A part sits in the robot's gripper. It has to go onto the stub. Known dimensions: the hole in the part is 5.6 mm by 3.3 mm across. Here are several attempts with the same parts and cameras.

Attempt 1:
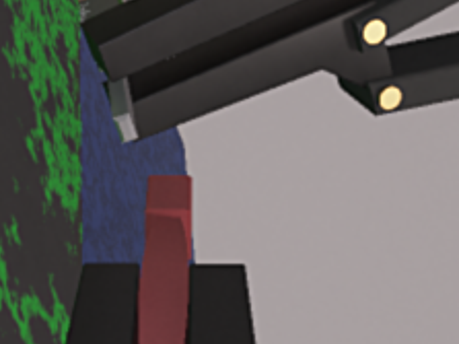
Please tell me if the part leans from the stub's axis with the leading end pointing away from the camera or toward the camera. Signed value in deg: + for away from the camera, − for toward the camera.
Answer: -1
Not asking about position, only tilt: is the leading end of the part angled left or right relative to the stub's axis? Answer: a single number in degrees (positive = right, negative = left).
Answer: 7
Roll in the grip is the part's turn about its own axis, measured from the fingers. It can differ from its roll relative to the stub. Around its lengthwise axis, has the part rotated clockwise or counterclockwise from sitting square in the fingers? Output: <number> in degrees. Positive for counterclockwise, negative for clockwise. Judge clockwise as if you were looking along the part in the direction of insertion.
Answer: 0
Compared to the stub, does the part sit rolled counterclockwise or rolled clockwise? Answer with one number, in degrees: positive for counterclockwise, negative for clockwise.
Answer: -17
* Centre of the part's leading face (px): [170, 199]
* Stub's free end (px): [125, 129]
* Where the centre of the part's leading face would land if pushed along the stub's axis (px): [160, 153]
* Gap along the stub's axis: 16 mm

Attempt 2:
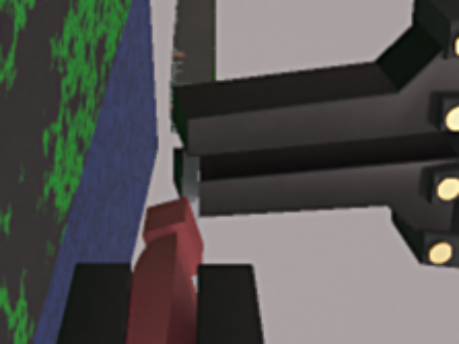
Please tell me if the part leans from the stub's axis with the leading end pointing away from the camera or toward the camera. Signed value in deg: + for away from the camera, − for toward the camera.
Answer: 7
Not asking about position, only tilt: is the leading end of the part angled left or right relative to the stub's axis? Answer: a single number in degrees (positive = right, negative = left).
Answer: 1
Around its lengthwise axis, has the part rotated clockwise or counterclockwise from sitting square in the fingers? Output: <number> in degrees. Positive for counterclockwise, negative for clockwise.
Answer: 18
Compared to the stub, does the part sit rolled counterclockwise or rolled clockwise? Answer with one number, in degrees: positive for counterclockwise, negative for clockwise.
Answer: 18
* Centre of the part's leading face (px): [175, 226]
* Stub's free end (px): [190, 211]
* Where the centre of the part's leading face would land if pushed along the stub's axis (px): [176, 203]
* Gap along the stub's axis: 7 mm

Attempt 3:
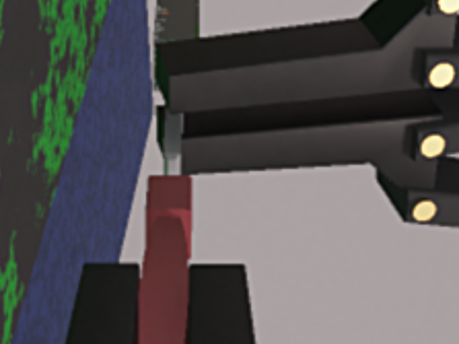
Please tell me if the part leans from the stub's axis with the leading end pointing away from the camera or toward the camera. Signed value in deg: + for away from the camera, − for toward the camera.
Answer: 0
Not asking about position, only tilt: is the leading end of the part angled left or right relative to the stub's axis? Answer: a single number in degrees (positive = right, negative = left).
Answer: 0
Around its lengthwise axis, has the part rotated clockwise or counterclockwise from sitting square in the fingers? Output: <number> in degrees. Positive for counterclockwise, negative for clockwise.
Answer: 0
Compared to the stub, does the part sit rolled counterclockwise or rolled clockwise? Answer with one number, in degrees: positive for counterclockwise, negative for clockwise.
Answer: 0
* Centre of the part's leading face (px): [170, 199]
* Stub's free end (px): [171, 168]
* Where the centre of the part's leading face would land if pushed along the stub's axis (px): [171, 168]
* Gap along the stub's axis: 10 mm

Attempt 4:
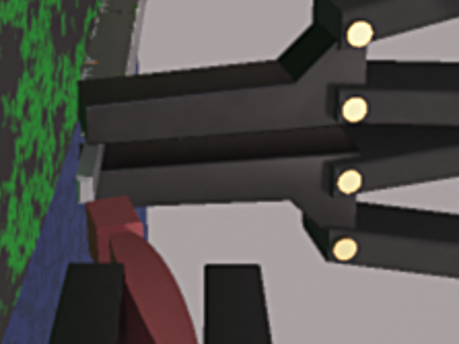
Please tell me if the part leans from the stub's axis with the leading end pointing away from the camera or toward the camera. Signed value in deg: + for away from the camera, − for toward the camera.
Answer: 3
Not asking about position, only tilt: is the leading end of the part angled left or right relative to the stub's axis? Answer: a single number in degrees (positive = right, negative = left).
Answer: -15
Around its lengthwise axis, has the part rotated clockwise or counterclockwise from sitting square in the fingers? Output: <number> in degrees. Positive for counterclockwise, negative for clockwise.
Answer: 2
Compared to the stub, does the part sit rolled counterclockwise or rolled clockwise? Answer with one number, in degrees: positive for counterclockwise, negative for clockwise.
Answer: 2
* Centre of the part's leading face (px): [108, 223]
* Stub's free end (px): [84, 191]
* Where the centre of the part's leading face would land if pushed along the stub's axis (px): [113, 191]
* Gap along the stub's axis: 13 mm

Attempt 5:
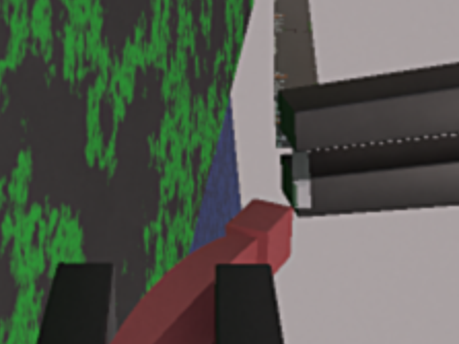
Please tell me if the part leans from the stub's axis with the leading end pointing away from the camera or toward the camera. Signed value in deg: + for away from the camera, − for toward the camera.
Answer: -2
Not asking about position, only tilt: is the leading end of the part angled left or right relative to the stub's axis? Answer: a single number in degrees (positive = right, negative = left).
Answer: 23
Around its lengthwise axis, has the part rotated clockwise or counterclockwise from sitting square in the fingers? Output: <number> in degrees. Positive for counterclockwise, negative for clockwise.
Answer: -1
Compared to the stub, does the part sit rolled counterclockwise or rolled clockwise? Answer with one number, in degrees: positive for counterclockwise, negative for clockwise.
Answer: -6
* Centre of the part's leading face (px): [272, 227]
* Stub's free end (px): [301, 195]
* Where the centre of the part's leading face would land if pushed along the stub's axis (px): [272, 200]
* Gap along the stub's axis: 12 mm
